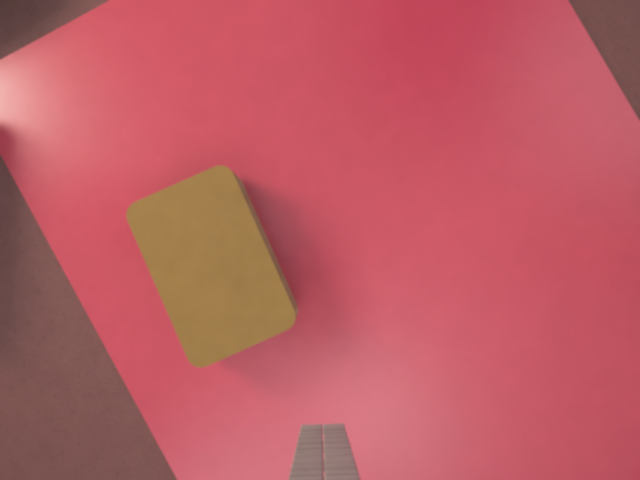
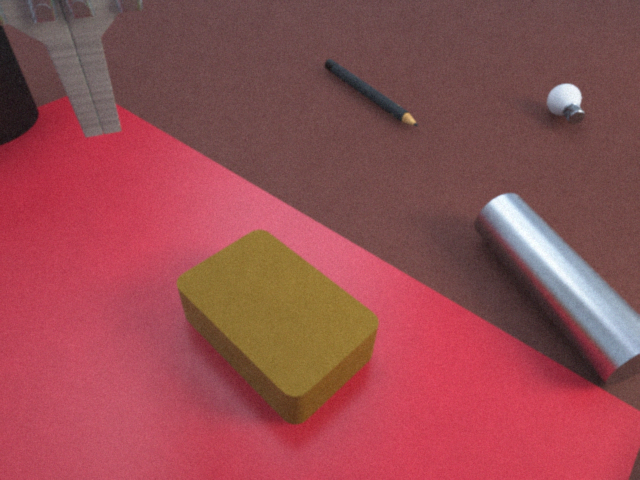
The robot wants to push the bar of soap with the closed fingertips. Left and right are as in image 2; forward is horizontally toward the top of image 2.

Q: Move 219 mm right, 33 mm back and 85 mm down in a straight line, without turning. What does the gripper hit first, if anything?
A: The steel rod
